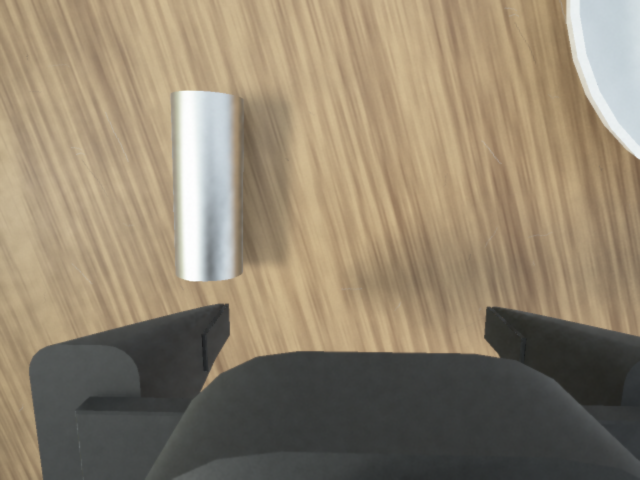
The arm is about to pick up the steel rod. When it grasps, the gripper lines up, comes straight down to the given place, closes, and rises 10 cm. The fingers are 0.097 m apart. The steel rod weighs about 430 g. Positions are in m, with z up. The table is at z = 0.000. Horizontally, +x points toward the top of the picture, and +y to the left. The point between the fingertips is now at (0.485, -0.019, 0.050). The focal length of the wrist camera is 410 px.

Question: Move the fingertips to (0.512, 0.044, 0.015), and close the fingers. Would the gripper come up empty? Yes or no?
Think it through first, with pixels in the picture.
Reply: Open fingertips: (111, 233) and (321, 235)
Their height above the table: 0.015 m
Way in: clear.
The fingers overlap it by 0.016 m from their tips.
Width at the pads: 0.029 m
Once gripped, the pads press on it head-on.
Weight: about 430 g
Center of mass: (208, 188), 0.021 m horizontally from the middle of where it's gripped
The pads can hold that.
Answer: No

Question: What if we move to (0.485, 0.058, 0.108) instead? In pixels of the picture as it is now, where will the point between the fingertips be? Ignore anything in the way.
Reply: (56, 404)

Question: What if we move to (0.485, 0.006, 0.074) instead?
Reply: (282, 347)

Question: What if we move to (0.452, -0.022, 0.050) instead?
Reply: (361, 400)

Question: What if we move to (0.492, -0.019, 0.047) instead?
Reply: (356, 299)
